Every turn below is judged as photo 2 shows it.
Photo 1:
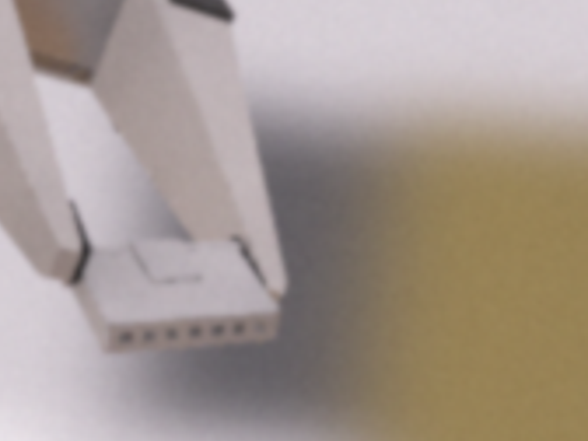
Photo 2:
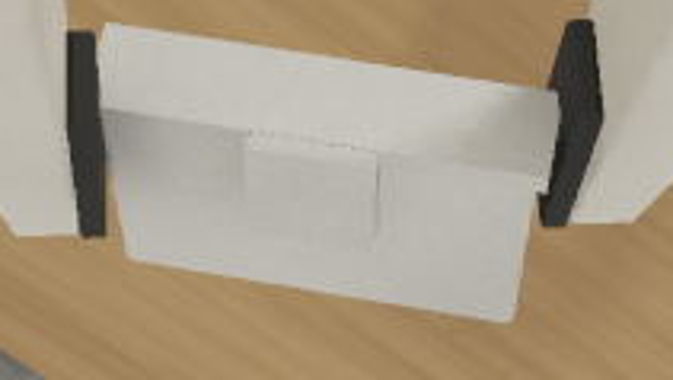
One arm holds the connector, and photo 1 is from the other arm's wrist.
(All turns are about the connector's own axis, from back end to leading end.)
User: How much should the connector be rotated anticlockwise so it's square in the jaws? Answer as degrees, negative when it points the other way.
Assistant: 13.9
